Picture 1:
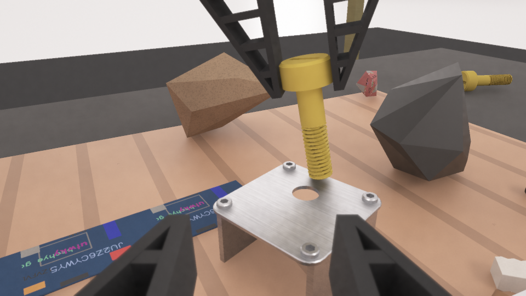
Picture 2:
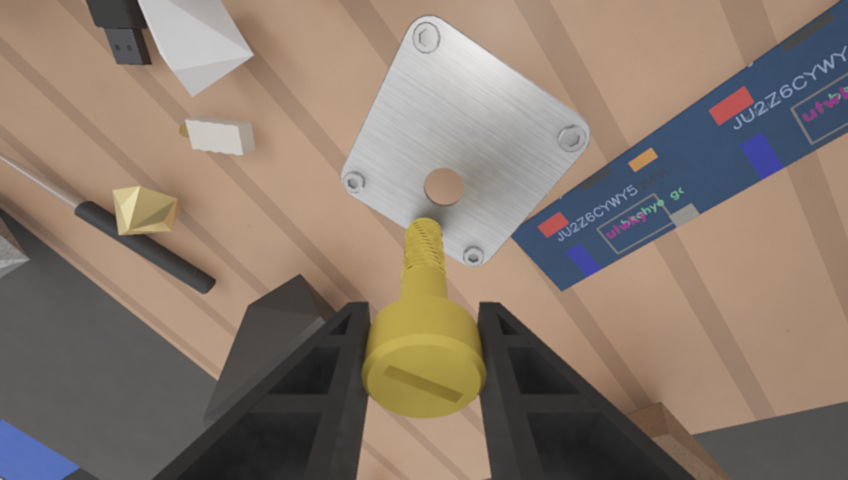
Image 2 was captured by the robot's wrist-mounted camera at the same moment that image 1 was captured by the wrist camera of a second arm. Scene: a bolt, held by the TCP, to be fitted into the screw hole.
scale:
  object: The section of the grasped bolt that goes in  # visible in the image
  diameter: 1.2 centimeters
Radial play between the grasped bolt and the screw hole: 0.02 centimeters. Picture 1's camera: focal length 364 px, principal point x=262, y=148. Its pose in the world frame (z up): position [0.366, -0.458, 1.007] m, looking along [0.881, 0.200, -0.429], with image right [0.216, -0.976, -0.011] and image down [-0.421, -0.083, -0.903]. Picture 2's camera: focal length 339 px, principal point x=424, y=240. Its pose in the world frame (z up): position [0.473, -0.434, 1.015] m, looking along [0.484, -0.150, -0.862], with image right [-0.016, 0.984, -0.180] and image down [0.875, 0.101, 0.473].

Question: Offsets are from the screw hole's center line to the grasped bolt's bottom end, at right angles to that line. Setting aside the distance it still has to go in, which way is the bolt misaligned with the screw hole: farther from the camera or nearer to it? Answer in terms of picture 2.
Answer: Farther
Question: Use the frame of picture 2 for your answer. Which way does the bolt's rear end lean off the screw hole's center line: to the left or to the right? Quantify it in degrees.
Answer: 10° right
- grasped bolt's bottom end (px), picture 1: x=320, y=174
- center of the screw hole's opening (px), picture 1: x=305, y=192
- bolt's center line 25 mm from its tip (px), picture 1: x=313, y=126
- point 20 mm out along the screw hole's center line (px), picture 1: x=307, y=153
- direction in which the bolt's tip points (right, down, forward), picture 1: [0.18, 0.91, 0.37]
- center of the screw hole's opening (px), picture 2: x=443, y=187
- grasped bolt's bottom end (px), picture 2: x=423, y=233
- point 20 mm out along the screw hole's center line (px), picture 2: x=433, y=214
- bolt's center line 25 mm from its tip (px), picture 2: x=423, y=279
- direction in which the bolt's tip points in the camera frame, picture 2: [0.00, -0.50, 0.87]
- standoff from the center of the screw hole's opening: 1.8 mm
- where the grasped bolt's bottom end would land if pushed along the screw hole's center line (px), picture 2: x=424, y=230
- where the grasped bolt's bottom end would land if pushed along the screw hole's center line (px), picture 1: x=320, y=177
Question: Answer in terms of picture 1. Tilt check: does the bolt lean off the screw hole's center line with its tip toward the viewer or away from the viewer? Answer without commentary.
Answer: toward
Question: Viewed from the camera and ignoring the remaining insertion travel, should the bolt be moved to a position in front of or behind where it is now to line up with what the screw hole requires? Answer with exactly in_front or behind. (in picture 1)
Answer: in_front
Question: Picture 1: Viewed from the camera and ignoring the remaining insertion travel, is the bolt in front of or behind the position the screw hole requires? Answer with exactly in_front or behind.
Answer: behind
